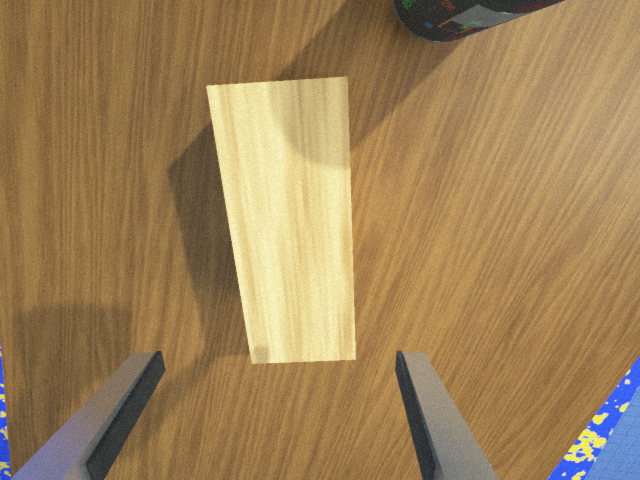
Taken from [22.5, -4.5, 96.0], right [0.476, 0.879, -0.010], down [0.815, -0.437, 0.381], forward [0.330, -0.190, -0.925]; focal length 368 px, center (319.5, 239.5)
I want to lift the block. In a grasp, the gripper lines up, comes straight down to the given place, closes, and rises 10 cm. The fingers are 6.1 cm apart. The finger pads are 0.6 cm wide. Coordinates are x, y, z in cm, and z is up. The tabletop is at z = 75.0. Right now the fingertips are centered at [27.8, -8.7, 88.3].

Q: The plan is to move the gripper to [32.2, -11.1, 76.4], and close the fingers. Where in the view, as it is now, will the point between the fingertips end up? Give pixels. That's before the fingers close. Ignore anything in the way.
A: [303, 294]

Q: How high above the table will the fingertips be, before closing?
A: 1.4 cm

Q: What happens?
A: It's held firmly, and lifts cleanly.

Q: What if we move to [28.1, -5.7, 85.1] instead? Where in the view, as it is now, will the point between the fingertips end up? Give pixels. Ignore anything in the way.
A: [371, 268]

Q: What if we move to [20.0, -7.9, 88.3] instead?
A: [102, 52]

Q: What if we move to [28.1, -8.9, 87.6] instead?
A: [281, 356]

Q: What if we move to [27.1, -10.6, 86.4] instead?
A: [221, 328]

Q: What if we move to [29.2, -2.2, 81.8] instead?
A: [453, 215]

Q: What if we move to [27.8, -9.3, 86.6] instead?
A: [267, 330]

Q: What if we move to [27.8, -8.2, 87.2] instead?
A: [296, 330]

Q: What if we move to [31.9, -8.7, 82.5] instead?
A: [341, 337]
